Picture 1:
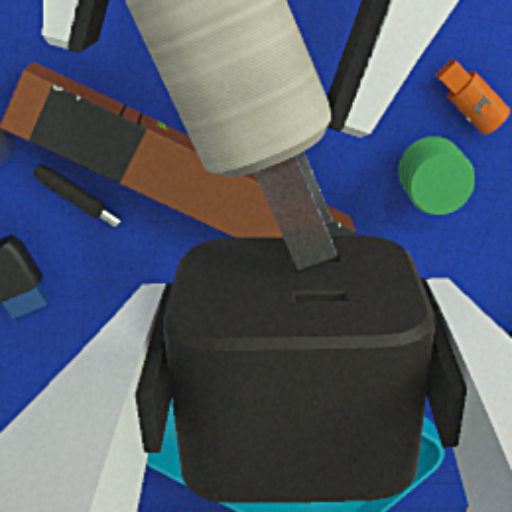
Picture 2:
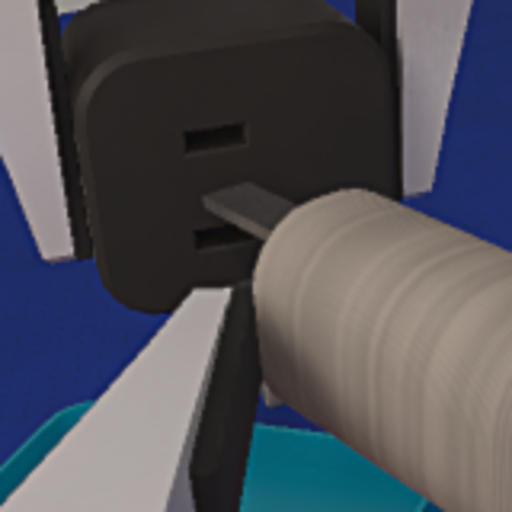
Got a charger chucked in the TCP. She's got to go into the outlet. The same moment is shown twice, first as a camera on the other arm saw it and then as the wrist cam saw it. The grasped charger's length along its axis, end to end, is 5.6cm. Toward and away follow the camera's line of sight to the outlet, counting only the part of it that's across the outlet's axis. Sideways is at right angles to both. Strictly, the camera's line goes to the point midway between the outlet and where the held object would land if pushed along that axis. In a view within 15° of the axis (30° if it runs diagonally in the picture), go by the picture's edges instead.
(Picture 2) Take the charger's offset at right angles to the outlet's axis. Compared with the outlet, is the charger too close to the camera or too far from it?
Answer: Too far
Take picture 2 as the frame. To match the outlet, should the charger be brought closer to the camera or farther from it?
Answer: Closer
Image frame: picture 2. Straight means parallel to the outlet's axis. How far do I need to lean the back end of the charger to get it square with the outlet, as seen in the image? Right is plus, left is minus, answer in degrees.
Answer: -20°
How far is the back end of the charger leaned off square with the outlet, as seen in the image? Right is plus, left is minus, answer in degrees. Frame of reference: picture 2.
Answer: 20°
